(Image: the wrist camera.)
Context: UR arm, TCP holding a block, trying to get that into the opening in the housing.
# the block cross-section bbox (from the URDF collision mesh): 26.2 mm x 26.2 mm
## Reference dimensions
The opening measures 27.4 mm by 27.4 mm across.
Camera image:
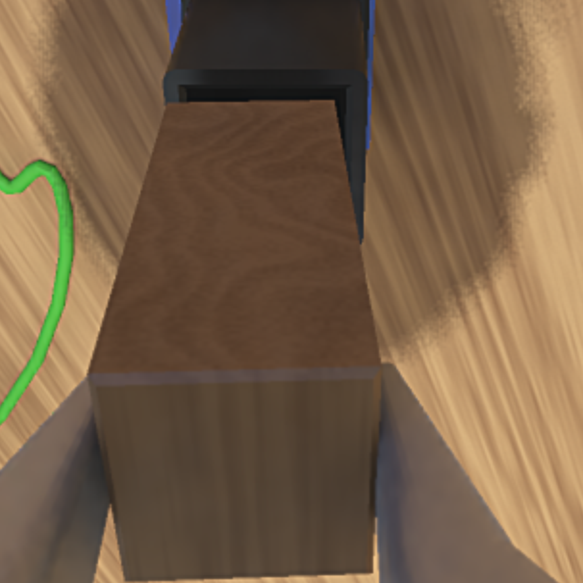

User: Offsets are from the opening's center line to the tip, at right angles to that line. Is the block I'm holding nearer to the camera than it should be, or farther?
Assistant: It's nearer than it should be.
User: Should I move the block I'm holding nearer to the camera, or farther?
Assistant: I should move it farther.
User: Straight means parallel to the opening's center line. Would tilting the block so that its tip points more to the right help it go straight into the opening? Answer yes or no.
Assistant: yes
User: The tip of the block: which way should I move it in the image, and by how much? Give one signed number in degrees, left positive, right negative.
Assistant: -1.8°
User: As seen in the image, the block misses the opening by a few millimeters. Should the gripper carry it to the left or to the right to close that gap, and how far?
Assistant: To the right, 2.2 mm
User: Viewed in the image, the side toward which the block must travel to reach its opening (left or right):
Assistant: Right
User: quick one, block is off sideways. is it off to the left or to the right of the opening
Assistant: to the left
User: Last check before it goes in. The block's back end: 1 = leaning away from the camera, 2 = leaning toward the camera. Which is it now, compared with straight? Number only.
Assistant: 2
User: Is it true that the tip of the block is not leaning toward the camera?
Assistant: Yes
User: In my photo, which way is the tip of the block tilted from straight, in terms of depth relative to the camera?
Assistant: Away from the camera
